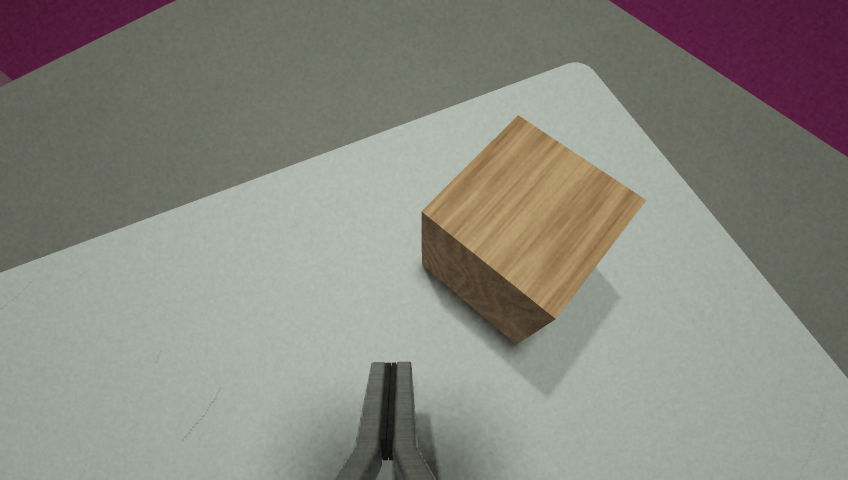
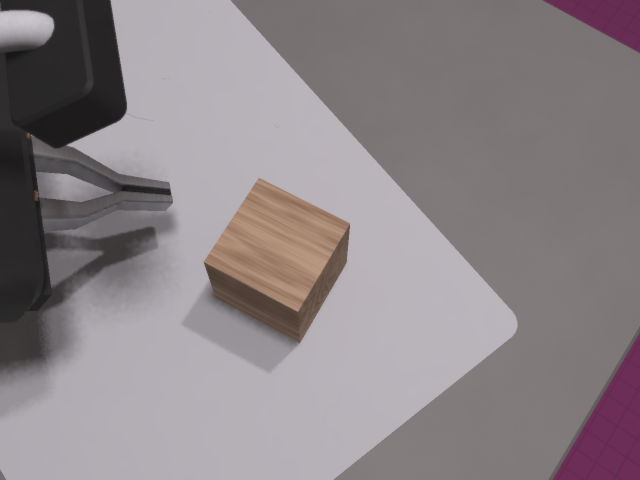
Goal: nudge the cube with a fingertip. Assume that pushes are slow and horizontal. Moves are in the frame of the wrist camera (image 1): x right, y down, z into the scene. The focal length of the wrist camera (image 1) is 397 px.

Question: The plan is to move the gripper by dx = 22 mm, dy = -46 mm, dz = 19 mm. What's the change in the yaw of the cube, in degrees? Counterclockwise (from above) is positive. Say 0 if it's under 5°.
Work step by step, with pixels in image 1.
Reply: The push goes from (391, 372) to (454, 235).
In image 1, it goes mostly up.
The center of mass is at (517, 237). Projected to the push's height, it's at (521, 228).
The push's line passes left of the center of mass.
Pushing up, left of the center of mass, turns it clockwise.
Answer: -16
